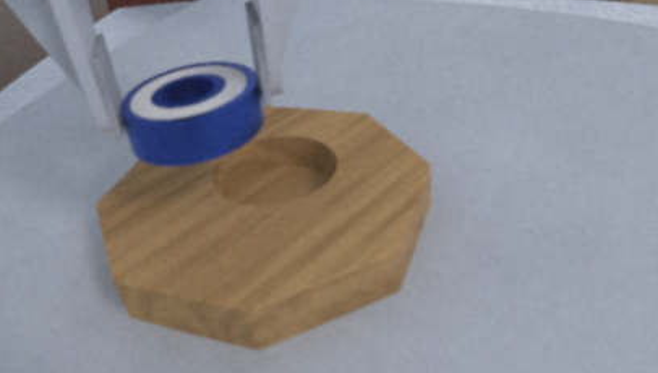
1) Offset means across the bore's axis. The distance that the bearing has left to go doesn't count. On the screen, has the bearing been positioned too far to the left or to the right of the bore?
It has been positioned too far to the left.
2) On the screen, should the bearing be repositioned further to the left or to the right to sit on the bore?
It should be repositioned further to the right.
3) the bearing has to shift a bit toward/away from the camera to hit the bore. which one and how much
away, 9 mm
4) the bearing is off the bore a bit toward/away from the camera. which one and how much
toward, 9 mm
